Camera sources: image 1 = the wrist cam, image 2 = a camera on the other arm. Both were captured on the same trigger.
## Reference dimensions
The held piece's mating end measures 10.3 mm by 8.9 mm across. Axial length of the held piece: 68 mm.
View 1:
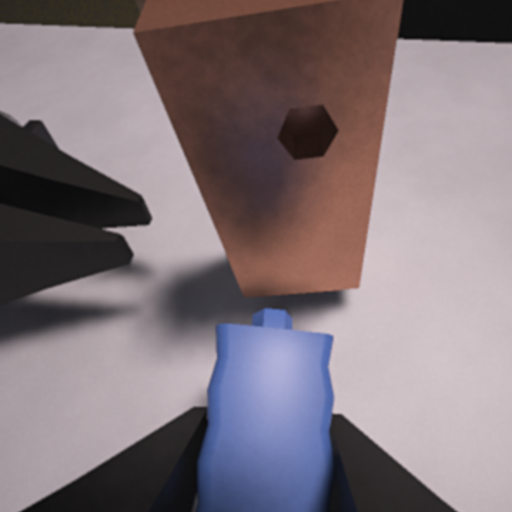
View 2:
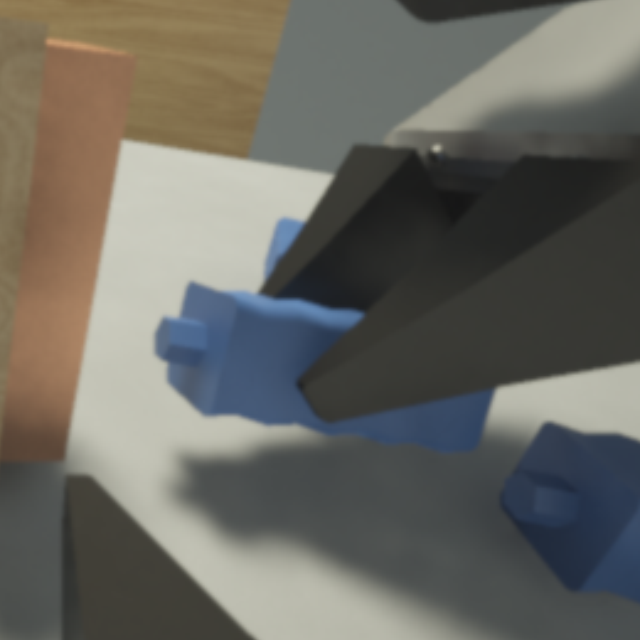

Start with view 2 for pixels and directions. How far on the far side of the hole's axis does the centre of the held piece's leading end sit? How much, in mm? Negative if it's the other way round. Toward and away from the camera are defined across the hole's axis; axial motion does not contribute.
0
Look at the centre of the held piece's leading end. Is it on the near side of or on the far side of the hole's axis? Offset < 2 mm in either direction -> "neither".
neither
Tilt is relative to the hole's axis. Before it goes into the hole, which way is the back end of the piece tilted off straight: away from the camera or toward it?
The back end is tilted 3° toward the camera.
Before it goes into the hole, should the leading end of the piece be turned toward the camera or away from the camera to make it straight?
toward
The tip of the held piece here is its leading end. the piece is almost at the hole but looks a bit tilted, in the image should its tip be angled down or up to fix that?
its tip should be angled down.
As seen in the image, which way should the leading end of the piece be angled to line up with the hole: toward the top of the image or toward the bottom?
bottom
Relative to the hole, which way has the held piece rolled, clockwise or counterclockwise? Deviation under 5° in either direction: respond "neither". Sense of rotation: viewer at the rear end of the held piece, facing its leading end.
clockwise
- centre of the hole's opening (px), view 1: (307, 134)
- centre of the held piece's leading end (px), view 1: (272, 315)
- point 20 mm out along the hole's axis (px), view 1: (314, 209)
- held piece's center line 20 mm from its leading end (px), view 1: (267, 394)
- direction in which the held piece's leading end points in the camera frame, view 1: [0.05, -0.92, 0.38]
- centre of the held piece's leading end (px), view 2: (161, 337)
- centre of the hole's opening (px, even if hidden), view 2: (81, 152)
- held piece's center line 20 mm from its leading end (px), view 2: (249, 352)
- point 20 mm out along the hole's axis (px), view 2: (177, 161)
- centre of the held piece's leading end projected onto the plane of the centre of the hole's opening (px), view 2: (68, 334)
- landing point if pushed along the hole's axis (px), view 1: (272, 254)
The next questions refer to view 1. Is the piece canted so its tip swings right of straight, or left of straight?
Right
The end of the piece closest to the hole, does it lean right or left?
It leans right.
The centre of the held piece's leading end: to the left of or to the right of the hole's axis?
left
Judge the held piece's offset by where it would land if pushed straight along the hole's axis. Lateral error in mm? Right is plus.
-9 mm
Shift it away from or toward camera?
Toward
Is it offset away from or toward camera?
Away
